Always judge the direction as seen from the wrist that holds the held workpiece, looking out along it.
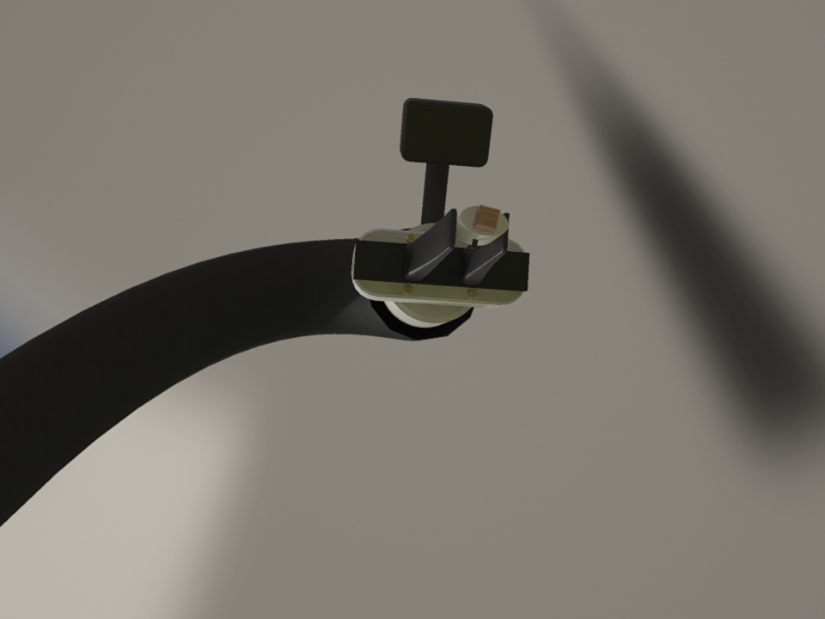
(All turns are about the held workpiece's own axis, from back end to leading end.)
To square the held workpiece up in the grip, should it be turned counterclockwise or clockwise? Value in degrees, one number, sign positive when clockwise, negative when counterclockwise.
9
